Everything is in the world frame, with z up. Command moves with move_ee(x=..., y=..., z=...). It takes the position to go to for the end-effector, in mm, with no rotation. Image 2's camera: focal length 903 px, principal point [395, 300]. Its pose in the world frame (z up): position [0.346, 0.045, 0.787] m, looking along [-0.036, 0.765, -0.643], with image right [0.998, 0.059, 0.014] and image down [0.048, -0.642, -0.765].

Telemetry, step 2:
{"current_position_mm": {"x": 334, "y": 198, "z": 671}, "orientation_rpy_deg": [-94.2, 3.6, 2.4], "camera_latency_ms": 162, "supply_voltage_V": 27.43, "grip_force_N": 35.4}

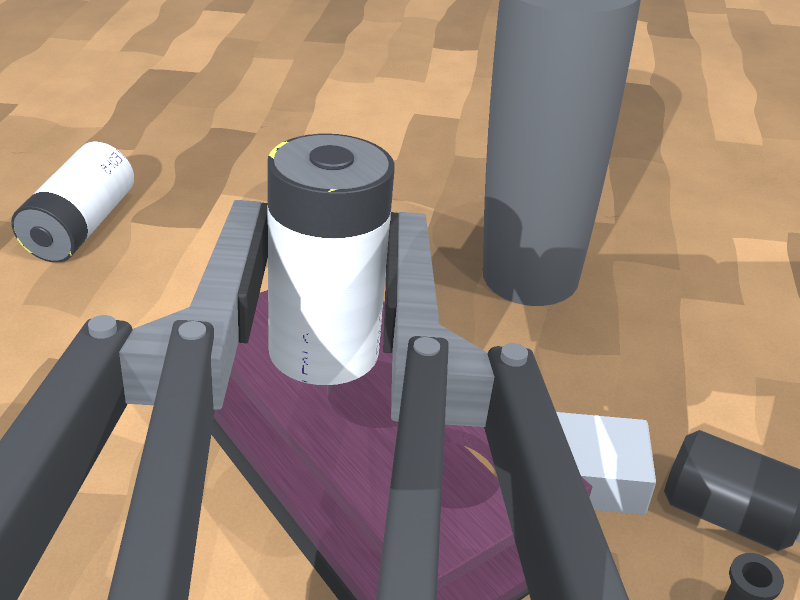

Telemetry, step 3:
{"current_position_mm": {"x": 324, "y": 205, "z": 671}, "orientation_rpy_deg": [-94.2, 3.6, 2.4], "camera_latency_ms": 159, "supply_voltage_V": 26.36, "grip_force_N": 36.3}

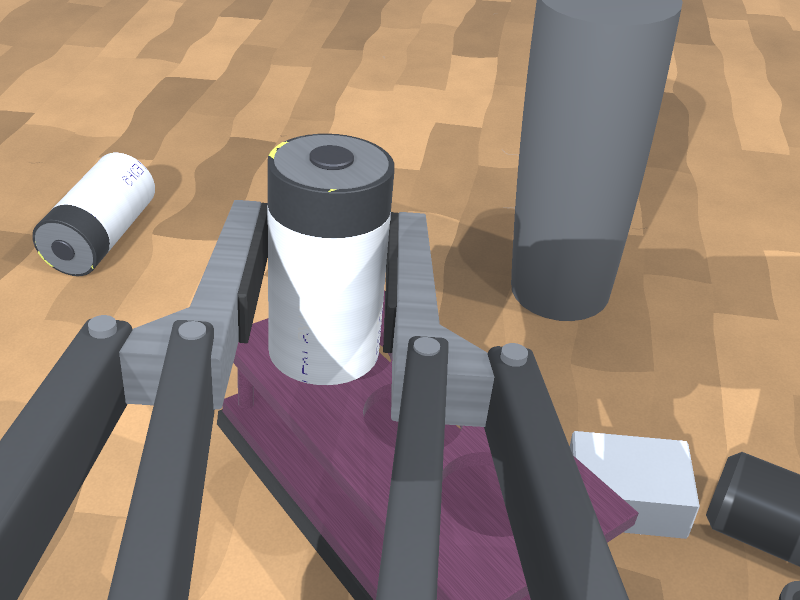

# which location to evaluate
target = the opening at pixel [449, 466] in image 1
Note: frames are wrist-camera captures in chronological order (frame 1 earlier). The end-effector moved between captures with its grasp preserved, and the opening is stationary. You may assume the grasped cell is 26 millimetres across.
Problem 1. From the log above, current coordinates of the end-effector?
{"x": 324, "y": 205, "z": 671}

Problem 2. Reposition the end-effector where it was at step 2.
move_ee(x=334, y=198, z=671)

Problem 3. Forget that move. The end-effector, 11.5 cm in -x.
move_ee(x=209, y=205, z=671)
